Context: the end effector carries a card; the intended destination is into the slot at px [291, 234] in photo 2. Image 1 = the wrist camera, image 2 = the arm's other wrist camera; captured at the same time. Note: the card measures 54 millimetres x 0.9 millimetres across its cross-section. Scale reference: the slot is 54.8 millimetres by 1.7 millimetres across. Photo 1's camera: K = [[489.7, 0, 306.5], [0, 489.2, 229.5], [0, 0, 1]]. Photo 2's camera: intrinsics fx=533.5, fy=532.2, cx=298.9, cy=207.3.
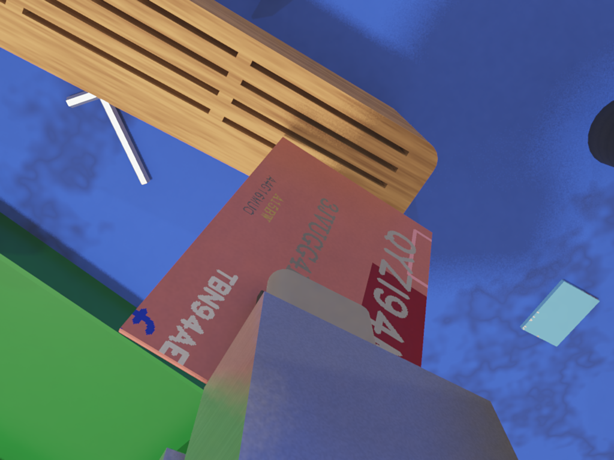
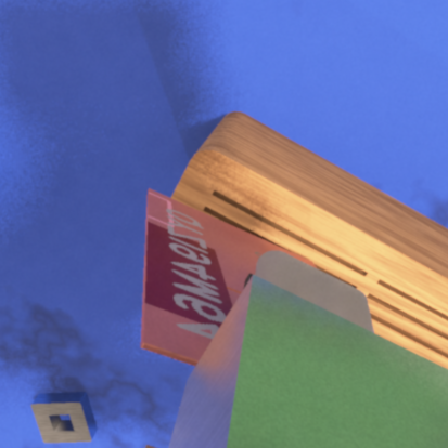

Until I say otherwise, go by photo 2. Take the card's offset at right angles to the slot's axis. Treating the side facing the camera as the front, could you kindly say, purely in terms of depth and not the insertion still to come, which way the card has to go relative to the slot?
Toward the back
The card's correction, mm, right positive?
17.2 mm
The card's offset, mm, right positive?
-17.2 mm
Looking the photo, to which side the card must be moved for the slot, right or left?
Right
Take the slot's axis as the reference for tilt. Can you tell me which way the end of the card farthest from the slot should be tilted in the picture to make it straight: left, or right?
Left
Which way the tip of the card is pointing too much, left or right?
It points too much to the left.
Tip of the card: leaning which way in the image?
Left
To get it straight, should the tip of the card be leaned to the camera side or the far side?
Lean it 10° to the camera side.
